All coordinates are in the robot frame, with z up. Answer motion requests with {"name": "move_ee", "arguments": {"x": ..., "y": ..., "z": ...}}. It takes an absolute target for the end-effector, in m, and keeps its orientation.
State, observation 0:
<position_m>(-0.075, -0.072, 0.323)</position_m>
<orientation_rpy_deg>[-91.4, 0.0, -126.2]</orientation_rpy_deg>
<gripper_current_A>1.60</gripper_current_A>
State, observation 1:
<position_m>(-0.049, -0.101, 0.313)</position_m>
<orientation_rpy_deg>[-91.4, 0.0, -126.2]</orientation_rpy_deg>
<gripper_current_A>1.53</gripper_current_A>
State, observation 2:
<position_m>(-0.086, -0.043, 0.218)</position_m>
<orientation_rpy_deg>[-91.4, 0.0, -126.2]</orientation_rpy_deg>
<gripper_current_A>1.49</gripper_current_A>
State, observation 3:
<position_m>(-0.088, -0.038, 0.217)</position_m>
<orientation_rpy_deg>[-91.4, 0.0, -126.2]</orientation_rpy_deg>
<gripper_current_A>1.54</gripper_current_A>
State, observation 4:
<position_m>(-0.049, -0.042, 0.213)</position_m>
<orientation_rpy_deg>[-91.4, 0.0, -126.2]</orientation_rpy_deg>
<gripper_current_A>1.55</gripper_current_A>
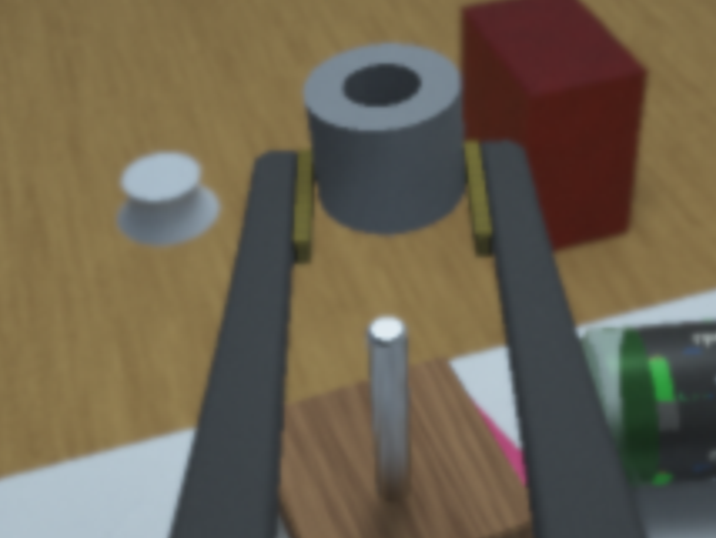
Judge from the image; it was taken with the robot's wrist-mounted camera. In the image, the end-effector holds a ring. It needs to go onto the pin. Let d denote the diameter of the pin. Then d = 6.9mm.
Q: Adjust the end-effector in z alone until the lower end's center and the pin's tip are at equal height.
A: {"name": "move_ee", "arguments": {"x": -0.049, "y": -0.042, "z": 0.181}}
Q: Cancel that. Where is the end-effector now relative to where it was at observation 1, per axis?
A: (0.000, 0.059, -0.100)
